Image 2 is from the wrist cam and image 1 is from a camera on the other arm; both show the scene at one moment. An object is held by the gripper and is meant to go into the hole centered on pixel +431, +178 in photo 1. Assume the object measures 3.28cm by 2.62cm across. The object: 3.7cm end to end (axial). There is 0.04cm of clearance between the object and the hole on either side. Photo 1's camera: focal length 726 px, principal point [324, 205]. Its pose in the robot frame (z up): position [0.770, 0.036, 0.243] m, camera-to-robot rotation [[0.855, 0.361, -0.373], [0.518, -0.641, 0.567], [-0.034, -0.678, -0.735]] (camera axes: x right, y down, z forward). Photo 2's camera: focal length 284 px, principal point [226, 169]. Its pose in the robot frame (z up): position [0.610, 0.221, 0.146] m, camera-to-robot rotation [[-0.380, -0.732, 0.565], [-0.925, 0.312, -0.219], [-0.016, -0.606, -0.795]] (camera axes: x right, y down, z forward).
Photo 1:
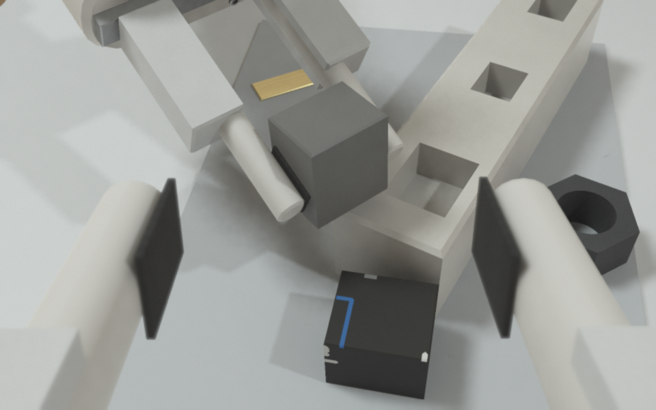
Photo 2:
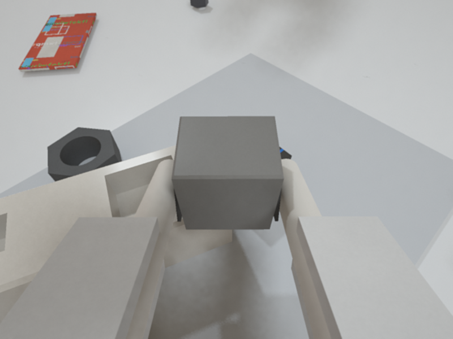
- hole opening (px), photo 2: [144, 185]

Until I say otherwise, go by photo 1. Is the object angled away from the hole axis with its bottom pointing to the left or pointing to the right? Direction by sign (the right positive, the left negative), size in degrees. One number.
1

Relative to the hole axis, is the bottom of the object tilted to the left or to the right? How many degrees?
right, 1 degree
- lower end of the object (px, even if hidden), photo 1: [332, 190]

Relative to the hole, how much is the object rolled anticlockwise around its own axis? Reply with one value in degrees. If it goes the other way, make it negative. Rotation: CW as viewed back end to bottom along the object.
-22

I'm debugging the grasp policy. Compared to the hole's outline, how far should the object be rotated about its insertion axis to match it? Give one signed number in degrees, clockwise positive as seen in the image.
-22°
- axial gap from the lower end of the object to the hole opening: 7 mm
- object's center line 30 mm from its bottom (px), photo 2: [227, 157]
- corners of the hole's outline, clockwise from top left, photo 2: [104, 175], [171, 154], [187, 196], [112, 221]
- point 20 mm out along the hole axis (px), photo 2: [132, 158]
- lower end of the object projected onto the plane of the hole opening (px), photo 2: [227, 209]

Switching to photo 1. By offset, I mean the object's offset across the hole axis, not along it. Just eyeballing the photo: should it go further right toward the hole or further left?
It should go further right.

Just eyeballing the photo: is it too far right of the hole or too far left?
It's too far left.
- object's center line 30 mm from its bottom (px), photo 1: [328, 131]
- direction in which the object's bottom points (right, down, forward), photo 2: [0.01, 0.59, 0.81]
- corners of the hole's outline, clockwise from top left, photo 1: [419, 142], [479, 164], [444, 217], [382, 192]
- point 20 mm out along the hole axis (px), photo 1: [435, 141]
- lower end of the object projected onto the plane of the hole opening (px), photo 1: [333, 203]
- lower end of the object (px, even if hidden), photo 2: [227, 201]

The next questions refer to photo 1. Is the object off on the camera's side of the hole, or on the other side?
the camera's side

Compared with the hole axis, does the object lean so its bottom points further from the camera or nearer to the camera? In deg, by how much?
nearer, 1 degree

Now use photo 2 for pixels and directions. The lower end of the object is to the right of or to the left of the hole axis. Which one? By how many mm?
right, 34 mm

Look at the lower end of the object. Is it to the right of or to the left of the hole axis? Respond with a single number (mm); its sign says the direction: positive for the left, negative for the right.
-34
